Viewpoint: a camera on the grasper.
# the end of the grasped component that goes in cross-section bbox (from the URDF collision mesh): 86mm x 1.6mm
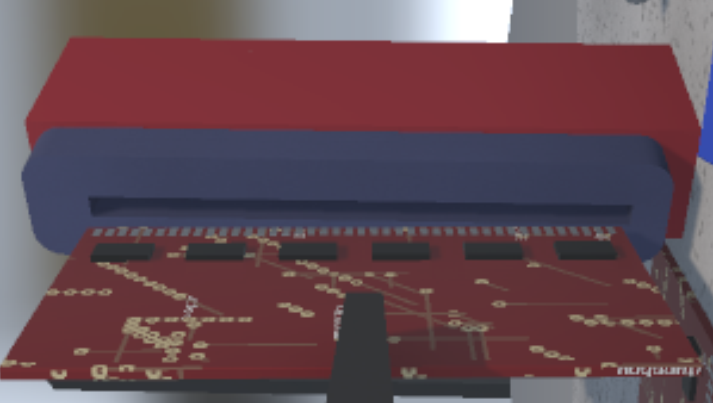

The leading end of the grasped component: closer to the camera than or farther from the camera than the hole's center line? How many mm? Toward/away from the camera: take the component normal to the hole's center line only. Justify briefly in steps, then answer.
Leading end at [355, 231], hole at [359, 210]
Gap along the axis ≈ 3.2 mm
Pushed straight in, it lands at [356, 220]
Its miss has a component of 10.3 px farther from the camera
Scale that way ≈ 5.18 px/mm
Offset = 10.3 / 5.18 = 2.0 mm
Final answer: 2.0 mm farther

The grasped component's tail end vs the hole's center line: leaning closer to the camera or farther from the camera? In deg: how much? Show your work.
If it were straight, the grasped component would be seen about 33° from end-on
It's seen about 19° from end-on
Its tail end leans 33 - 19 = 14° closer to the camera, so its leading end points farther from the camera
Final answer: 14° closer

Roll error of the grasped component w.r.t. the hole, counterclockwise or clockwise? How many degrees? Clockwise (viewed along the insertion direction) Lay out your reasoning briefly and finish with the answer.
Across its leading end, its midline runs from [100, 232] to [607, 230]
Matched to the hole, that would run from [100, 232] to [607, 230]
So it's rolled about 0°
Final answer: 0°

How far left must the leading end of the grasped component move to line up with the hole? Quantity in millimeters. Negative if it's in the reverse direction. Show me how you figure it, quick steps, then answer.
Leading end at [355, 231], hole at [359, 210]
Gap along the axis ≈ 3.2 mm
Pushed straight in, it lands at [356, 220]
Its miss has a component of 2.5 px left
Scale that way ≈ 6.13 px/mm
Offset = 2.5 / 6.13 = 0.4 mm
Final answer: -0.4

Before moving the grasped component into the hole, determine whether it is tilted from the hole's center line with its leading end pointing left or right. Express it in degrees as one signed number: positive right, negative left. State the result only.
-1

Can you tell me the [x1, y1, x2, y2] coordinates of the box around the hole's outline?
[88, 196, 632, 224]

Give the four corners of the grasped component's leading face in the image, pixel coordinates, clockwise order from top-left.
[100, 227], [608, 226], [607, 235], [101, 237]

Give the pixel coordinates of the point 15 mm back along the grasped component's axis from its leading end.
[354, 264]

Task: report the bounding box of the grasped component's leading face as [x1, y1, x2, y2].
[100, 226, 608, 237]

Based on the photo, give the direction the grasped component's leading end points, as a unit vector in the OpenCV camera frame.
[-0.02, -0.41, 0.91]

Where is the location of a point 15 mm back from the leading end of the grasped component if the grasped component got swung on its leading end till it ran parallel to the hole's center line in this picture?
[350, 286]
